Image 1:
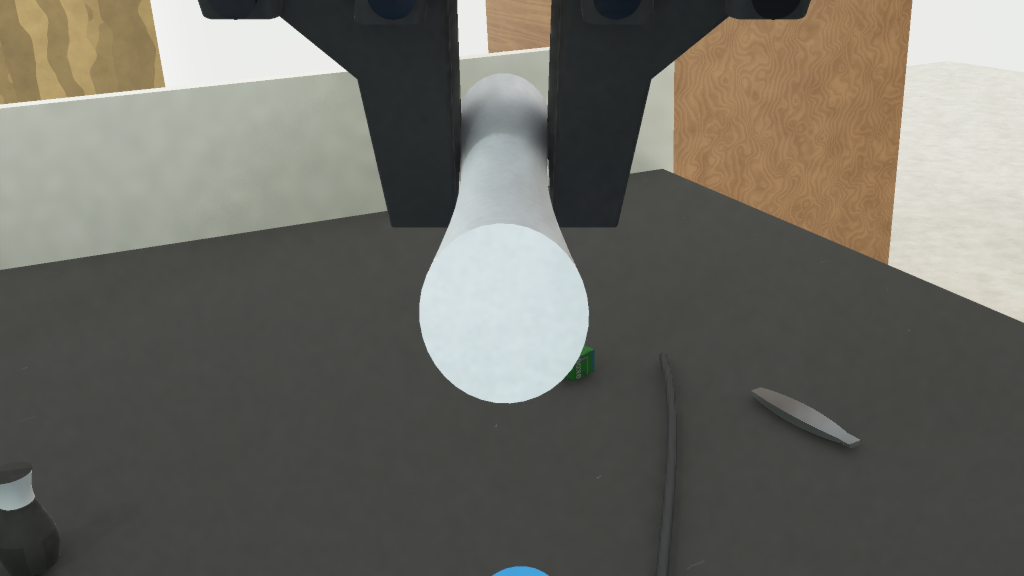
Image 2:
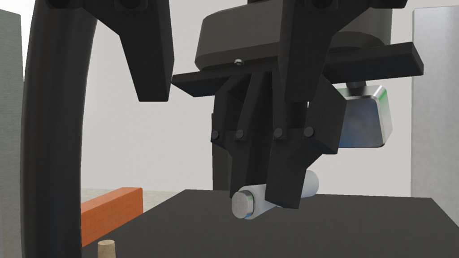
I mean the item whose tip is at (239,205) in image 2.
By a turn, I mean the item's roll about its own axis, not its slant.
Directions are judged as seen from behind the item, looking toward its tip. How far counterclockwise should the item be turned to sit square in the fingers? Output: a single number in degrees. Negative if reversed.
-4

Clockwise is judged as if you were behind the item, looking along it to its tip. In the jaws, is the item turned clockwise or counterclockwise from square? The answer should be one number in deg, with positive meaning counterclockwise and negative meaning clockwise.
+4

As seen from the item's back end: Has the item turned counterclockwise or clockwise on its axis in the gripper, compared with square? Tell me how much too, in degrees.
4 degrees counterclockwise

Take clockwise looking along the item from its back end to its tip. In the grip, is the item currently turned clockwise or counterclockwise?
counterclockwise
